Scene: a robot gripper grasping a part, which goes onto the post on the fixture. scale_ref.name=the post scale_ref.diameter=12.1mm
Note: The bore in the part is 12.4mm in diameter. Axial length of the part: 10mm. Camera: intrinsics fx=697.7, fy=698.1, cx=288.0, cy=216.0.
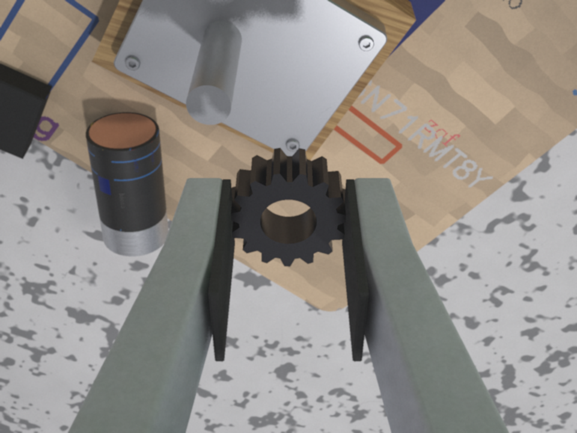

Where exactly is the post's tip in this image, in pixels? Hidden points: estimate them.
(208, 105)
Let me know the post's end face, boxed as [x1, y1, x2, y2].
[186, 85, 231, 124]
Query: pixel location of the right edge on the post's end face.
(231, 108)
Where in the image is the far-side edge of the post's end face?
(207, 124)
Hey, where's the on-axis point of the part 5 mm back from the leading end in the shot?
(288, 208)
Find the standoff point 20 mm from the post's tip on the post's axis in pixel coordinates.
(199, 147)
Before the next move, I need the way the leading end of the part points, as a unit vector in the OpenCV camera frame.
[0.00, -0.63, 0.78]
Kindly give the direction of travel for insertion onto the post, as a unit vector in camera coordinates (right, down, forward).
[0.02, -0.63, 0.77]
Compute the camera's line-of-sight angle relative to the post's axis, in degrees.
31°
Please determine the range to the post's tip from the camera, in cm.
19.0 cm
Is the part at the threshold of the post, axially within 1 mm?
No
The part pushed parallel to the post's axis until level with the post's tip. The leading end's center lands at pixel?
(291, 113)
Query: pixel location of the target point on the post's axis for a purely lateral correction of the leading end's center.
(191, 186)
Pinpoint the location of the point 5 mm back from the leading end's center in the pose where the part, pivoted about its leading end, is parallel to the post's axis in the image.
(288, 209)
